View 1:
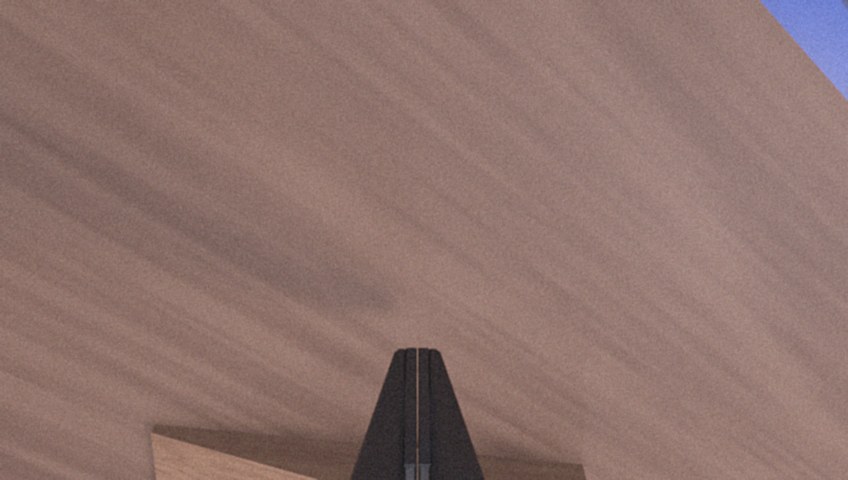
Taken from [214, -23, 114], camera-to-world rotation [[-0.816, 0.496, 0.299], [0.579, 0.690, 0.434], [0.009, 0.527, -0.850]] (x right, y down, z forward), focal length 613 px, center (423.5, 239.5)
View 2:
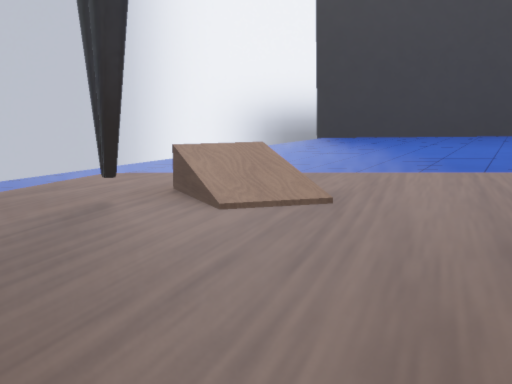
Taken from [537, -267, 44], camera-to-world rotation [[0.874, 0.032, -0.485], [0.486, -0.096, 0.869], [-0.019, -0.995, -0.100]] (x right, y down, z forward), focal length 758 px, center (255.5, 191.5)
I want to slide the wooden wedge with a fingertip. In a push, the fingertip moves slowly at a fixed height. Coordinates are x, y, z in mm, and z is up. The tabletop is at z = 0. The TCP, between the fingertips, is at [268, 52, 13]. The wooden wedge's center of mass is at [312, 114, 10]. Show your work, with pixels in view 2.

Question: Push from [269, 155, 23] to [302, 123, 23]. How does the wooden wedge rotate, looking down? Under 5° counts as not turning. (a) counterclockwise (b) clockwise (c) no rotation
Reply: Center of mass: [236, 176]
Path: [211, 149] to [229, 152]
The line of the push goes through the center of mass.
That leaves almost no lever to turn it.
Answer: c
